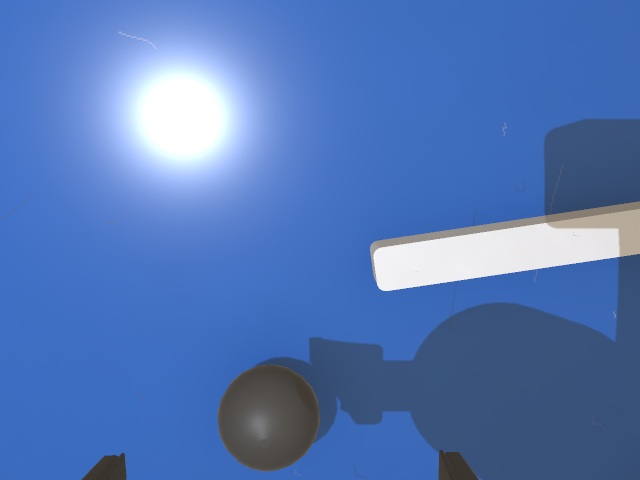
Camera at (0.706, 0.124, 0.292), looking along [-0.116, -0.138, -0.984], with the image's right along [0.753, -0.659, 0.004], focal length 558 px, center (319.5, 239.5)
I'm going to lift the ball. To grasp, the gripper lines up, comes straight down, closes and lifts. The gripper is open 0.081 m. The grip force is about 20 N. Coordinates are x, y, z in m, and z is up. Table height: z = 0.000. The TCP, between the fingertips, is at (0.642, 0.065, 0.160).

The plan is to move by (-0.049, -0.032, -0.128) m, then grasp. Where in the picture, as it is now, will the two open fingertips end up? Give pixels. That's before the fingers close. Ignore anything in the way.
(188, 425) and (349, 423)

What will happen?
It's held firmly, and lifts cleanly.
